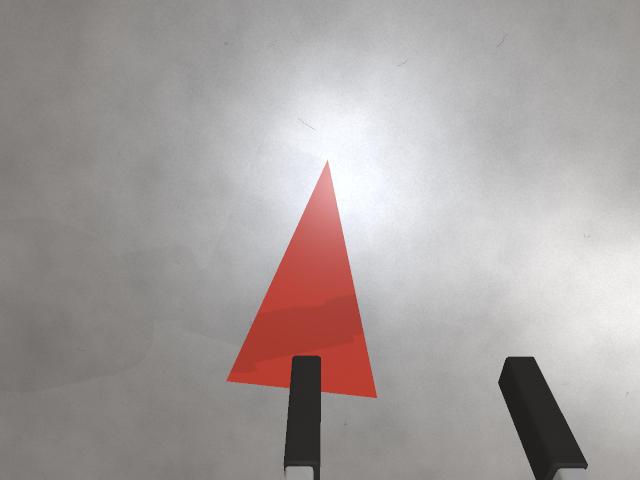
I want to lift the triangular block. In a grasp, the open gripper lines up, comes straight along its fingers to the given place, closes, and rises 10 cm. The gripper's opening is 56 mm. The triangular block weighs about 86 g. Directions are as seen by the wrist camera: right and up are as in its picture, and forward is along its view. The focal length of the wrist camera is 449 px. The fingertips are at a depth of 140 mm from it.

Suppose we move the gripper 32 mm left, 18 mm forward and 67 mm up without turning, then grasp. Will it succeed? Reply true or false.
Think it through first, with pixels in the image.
Open fingertips: [230, 164] and [389, 164]
Their height above the table: 43 mm
Way in: clear.
Between the pads: nothing. They close 7 mm short of it.
Answer: false

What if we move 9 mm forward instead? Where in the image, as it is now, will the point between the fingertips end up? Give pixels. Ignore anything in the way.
[405, 361]

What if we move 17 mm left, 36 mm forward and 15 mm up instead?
[350, 304]

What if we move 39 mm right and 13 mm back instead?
[558, 383]

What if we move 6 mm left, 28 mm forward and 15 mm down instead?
[381, 388]

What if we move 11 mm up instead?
[410, 333]
